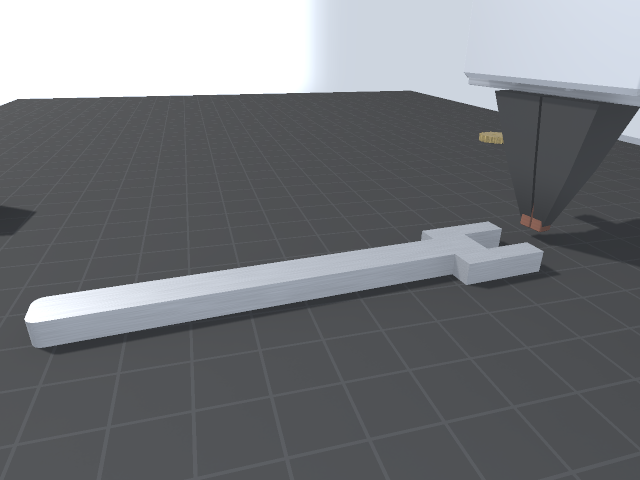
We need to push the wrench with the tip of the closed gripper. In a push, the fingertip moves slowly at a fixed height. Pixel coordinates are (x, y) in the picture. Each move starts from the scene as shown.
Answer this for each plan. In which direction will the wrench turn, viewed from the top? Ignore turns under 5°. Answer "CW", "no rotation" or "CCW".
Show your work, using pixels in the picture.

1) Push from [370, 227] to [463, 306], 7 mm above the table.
Center of mass: [333, 273]
Looking along the push, its line passes 41 mm left of the center of mass.
Pushing on the left turns it clockwise.
Answer: CW

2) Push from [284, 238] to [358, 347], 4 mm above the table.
Center of mass: [333, 273]
Looking along the push, its line passes 11 mm right of the center of mass.
Pushing on the right turns it counterclockwise.
Answer: CCW

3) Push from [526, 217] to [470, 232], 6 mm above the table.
Center of mass: [333, 273]
Looking along the push, its line passes 4 mm right of the center of mass.
That leaves almost no lever to turn it.
Answer: no rotation
